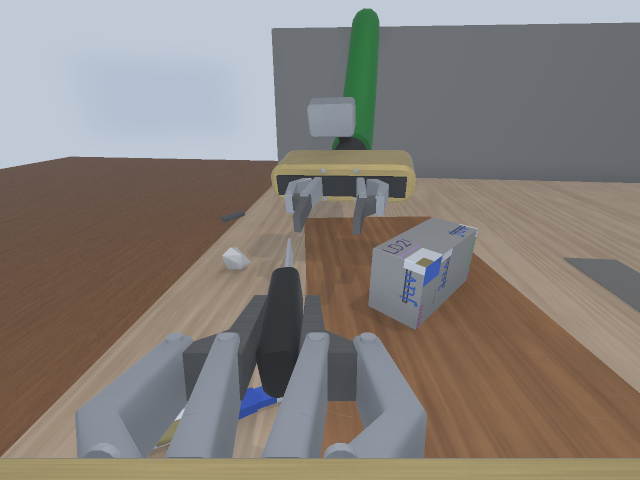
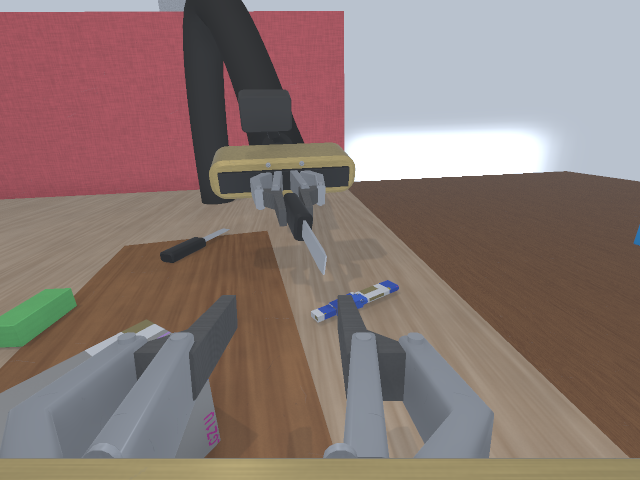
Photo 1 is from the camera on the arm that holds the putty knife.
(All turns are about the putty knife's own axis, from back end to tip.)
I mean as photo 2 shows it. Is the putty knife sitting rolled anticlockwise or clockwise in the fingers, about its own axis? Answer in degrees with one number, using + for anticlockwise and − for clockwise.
-7
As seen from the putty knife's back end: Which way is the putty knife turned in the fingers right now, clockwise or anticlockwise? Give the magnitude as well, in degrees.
anticlockwise, 7°
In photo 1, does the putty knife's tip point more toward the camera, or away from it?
away
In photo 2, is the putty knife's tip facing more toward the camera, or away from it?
toward
